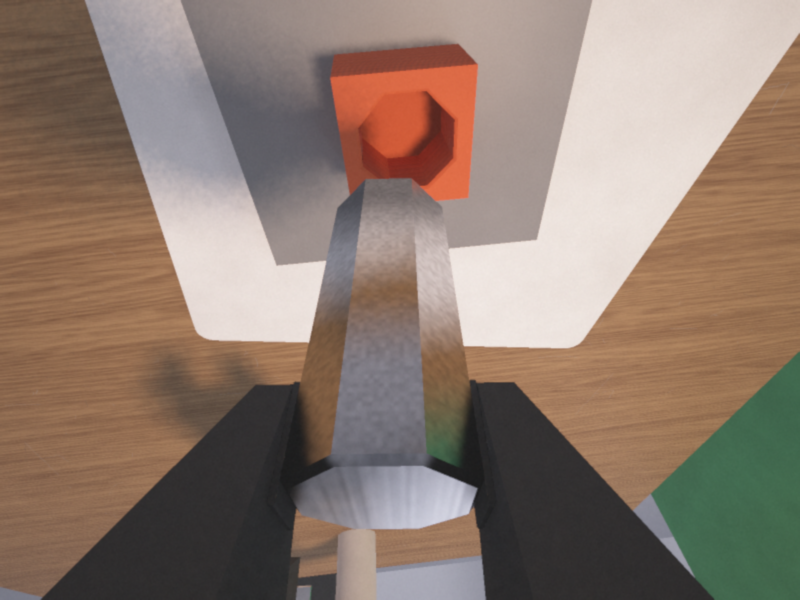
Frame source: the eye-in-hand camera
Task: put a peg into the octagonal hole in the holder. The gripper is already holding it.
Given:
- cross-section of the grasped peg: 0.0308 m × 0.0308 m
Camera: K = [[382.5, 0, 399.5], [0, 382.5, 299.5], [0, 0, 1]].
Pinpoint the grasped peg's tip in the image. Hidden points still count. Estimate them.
[390, 223]
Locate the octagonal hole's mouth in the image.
[407, 145]
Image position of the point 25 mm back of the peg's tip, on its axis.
[389, 277]
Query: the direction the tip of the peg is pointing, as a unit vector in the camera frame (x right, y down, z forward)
[0.00, -0.70, 0.71]
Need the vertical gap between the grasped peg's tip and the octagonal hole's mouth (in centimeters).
4.2
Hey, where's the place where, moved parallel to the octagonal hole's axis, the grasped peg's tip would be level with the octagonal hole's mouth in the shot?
[383, 164]
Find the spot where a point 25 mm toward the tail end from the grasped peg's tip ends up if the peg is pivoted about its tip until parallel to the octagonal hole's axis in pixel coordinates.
[396, 276]
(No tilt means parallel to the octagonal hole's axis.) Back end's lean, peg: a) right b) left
b
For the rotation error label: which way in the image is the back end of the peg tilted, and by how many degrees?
Left, 5°
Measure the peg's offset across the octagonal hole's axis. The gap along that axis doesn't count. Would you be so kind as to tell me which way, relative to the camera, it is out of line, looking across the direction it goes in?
Away from the camera
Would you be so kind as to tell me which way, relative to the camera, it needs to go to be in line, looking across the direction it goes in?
Toward the camera
